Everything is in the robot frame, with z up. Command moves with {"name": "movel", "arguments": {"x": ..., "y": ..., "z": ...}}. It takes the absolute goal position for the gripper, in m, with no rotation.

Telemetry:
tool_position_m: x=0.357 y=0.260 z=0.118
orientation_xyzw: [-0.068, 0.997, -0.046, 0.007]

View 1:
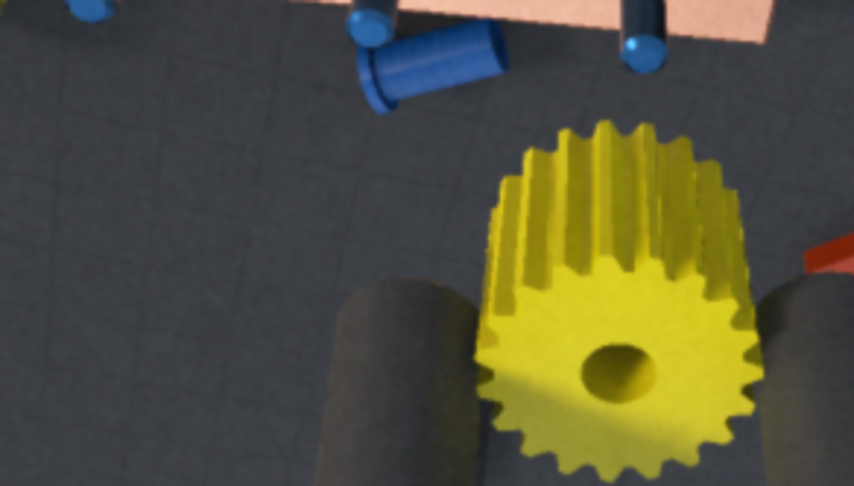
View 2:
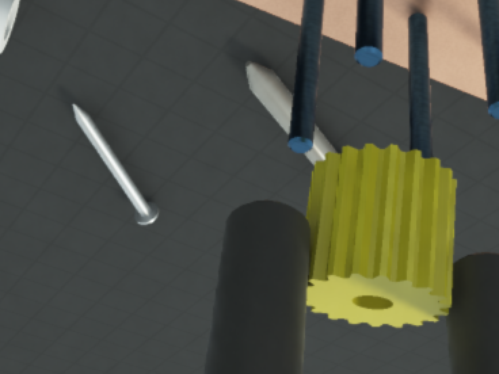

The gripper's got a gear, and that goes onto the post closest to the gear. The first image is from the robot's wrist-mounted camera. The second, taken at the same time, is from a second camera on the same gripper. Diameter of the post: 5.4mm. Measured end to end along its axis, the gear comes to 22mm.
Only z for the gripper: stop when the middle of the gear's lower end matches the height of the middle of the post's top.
{"name": "movel", "arguments": {"x": 0.357, "y": 0.260, "z": 0.091}}

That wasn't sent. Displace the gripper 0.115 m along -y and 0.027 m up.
{"name": "movel", "arguments": {"x": 0.357, "y": 0.145, "z": 0.145}}

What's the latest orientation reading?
[-0.068, 0.997, -0.046, 0.007]
